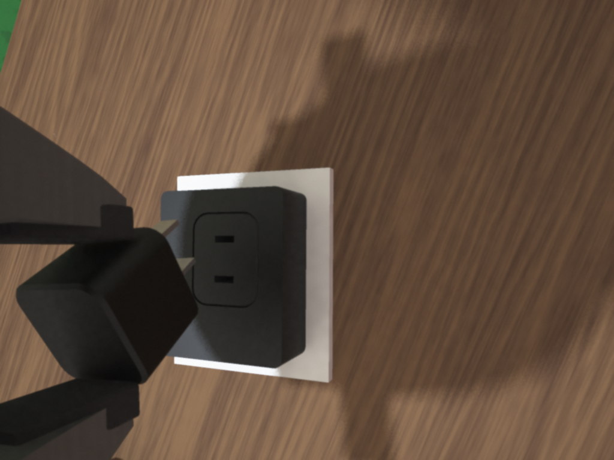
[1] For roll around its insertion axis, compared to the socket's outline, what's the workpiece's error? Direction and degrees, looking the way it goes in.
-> Counterclockwise 4°

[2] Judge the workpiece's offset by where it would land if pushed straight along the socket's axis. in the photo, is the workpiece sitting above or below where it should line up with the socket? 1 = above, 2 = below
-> 1

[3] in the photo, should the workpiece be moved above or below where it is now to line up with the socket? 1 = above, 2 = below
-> 2

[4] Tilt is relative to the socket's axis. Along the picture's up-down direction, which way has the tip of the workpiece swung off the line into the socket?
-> Upward

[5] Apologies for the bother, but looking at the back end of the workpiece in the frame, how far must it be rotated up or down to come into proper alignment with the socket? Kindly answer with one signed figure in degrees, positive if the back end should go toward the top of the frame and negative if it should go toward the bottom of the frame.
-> +33°

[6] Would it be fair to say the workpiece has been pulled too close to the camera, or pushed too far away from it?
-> pushed

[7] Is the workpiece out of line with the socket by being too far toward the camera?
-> No
